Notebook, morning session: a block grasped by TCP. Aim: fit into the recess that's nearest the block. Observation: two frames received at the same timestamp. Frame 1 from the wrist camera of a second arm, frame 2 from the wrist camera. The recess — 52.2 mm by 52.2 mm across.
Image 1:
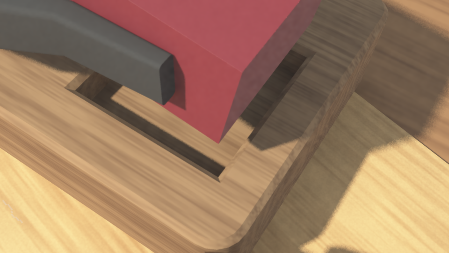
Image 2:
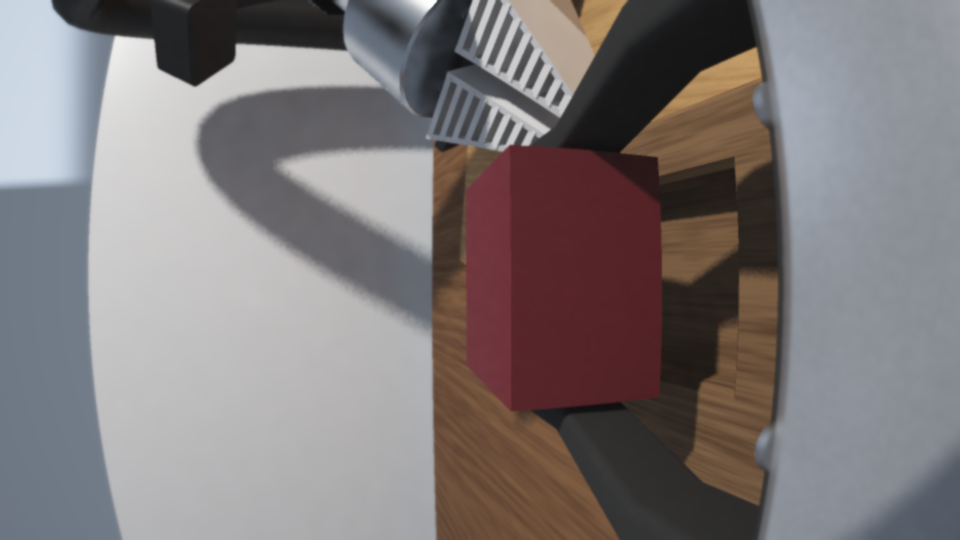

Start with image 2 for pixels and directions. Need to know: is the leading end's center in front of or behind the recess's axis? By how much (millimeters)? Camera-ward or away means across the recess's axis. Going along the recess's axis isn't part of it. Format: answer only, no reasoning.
0 mm
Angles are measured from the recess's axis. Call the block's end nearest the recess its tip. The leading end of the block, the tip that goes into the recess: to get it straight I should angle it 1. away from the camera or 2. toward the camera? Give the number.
1
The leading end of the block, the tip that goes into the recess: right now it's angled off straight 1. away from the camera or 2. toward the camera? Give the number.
2
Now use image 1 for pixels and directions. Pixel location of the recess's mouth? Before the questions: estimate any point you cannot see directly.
(194, 69)
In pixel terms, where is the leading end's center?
(193, 30)
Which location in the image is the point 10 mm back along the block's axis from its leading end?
(197, 7)
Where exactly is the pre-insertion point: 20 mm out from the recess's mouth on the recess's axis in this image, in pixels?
(194, 24)
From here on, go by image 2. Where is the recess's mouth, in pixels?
(662, 278)
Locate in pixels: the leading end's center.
(609, 277)
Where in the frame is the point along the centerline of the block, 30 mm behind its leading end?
(493, 278)
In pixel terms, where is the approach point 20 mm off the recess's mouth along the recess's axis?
(601, 278)
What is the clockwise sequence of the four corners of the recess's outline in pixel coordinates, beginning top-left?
(608, 195), (729, 166), (729, 390), (608, 359)
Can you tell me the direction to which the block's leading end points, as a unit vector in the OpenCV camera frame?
[0.98, 0.00, 0.19]
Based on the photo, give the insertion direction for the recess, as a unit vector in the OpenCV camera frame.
[0.95, 0.00, 0.32]
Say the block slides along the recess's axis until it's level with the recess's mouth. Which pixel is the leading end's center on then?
(662, 277)
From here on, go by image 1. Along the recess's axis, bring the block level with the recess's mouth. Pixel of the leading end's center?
(194, 70)
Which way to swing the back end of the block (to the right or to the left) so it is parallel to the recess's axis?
left
